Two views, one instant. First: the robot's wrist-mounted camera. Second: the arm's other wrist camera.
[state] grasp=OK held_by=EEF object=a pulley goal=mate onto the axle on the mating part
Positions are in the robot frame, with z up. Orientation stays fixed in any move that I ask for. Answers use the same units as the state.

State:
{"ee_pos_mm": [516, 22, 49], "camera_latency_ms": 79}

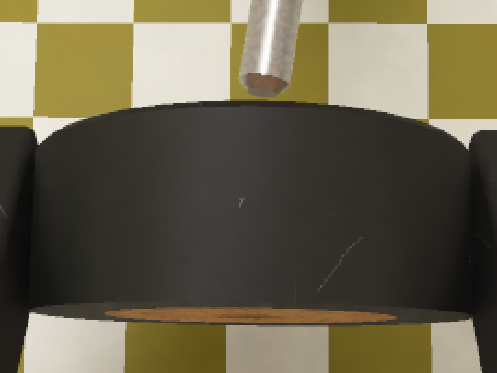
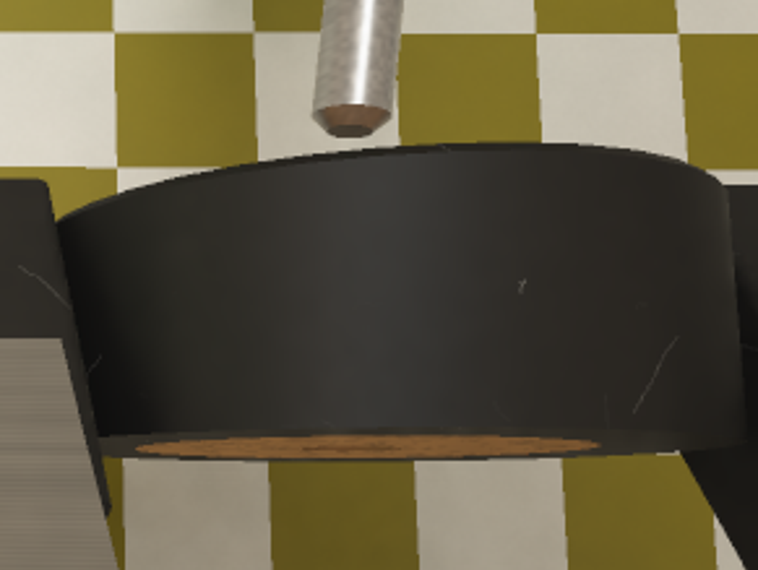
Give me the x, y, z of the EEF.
[516, 22, 49]
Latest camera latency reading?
79 ms
